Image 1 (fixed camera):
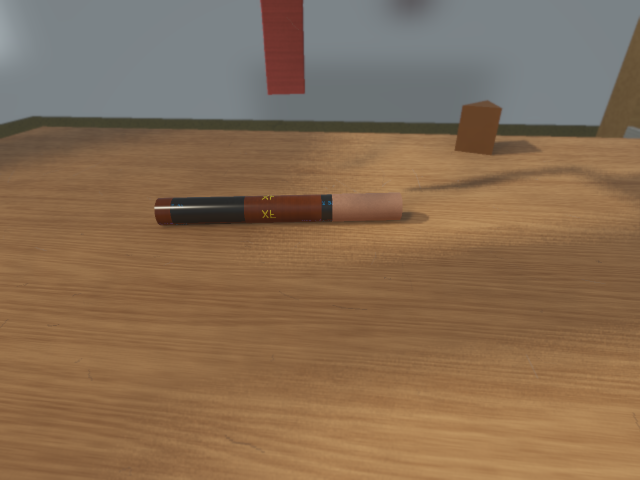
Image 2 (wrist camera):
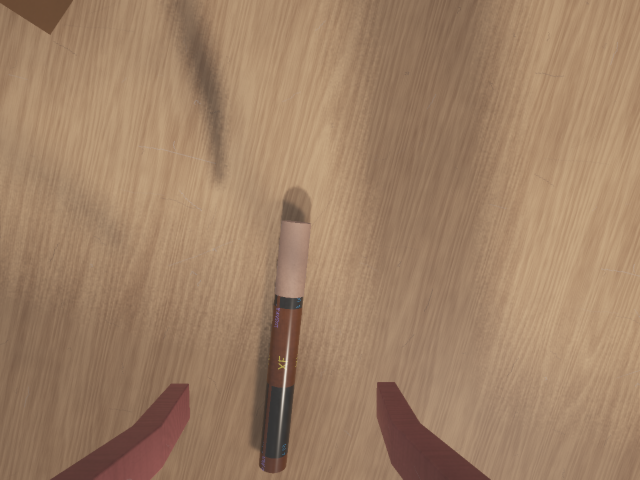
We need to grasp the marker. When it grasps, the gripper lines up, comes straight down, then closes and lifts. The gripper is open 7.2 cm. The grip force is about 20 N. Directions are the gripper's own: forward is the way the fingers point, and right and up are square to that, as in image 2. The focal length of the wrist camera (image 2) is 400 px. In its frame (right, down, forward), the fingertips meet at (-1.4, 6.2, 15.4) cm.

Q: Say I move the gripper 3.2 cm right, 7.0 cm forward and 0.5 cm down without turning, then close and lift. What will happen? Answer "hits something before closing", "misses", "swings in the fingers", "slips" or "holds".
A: hits something before closing

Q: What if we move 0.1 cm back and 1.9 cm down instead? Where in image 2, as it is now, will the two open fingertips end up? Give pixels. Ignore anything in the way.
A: (190, 450) and (376, 447)

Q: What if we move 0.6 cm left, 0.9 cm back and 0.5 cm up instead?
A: (164, 400) and (363, 398)
